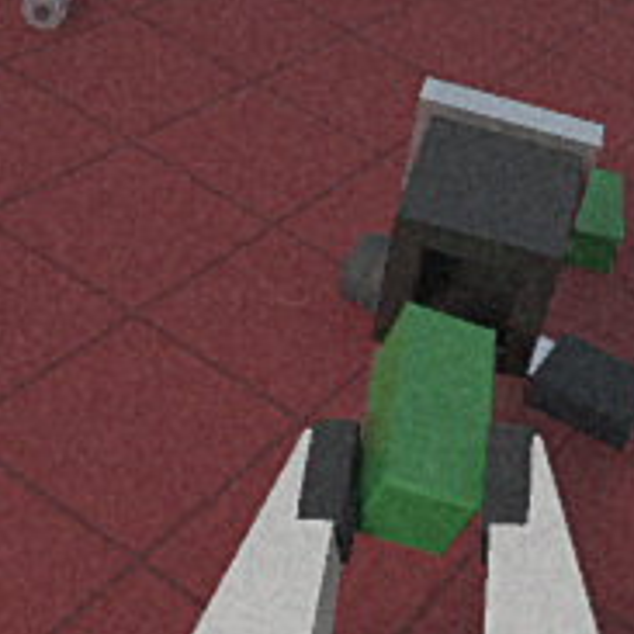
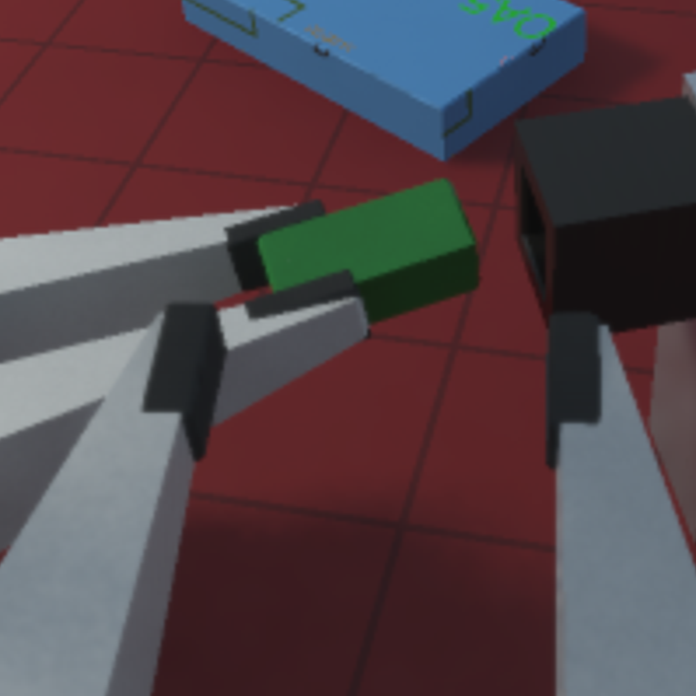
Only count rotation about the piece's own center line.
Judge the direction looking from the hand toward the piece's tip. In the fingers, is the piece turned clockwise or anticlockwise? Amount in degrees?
clockwise, 25°
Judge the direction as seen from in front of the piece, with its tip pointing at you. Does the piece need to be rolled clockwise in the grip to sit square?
yes
